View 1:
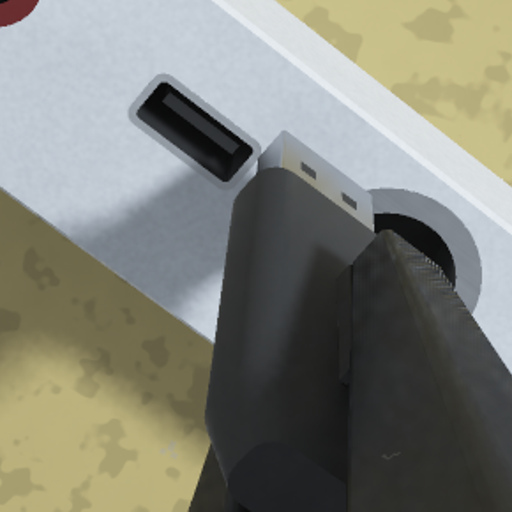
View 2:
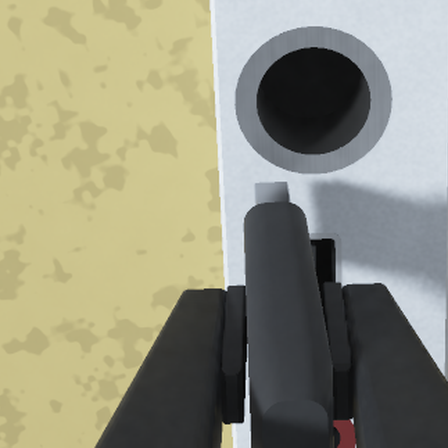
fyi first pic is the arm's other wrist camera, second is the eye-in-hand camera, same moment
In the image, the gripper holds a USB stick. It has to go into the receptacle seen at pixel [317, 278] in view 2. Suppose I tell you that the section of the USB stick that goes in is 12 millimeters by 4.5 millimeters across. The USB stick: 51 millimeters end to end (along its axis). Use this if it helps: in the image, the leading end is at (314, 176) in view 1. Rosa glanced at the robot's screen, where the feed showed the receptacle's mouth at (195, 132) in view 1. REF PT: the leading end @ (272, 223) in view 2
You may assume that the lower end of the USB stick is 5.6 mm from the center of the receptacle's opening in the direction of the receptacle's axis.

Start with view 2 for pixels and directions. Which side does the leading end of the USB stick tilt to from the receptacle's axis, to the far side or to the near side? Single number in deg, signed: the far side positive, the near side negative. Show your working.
If it were straight, the USB stick would be seen about 27° from end-on
It's seen about 24° from end-on
Its back end leans 27 - 24 = 3° to the near side, so its leading end points to the far side
Answer: 3
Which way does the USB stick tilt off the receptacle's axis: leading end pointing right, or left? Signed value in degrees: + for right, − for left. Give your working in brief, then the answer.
Leading end at (272, 223)
30 mm back along its center line: (283, 340)
If it were straight, that would be at (273, 354)
The difference has a component of 11.3 px right
At about 9.42 px/mm, that's 11.3 / 9.42 = 1.2 mm
Its back end leans asin(1.2 / 30) = 2° that way, so its leading end points left
Answer: -2
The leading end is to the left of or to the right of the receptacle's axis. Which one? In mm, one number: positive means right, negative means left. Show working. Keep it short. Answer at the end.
Leading end at (272, 223), receptacle at (317, 278)
Gap along the axis ≈ 5.6 mm
Pushed straight in, it lands at (272, 204)
Its miss has a component of 41.6 px left
Scale that way ≈ 7.08 px/mm
Offset = 41.6 / 7.08 = 5.9 mm
Answer: -5.9
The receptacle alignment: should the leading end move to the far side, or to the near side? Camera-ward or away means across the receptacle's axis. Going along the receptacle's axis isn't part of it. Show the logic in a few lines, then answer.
View 2: leading end at (272, 223), receptacle at (317, 278)
View 1: leading end at (314, 176), receptacle at (195, 132)
Let g be the gap along the axis, d the offset away from view 2's camera, and s the offset to the right in view 2
s ≈ -5.9 mm
In view 2 it looks -7.7 mm out along the axis: 0.5 g + 0.86 d + 0.03 s = -7.7
In view 1 it looks 0.9 mm out along the axis: 0.36 g - 0.33 d + 0.87 s = 0.9
Solving: g = 5.7 mm, d = -12.1 mm
Answer: far side
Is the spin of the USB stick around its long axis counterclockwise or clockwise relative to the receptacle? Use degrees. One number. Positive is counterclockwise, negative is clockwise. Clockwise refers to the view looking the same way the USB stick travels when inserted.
0
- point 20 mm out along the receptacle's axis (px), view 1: (171, 207)
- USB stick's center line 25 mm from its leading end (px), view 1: (314, 305)
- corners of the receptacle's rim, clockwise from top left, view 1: (163, 79), (255, 149), (226, 184), (133, 114)
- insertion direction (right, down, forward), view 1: [0.00, -0.24, 0.97]
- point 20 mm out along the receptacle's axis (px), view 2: (325, 361)
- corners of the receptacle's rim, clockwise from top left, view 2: (298, 239), (335, 238), (336, 317), (300, 318)
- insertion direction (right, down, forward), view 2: [-0.03, -0.28, 0.96]
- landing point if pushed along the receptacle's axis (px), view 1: (315, 156)
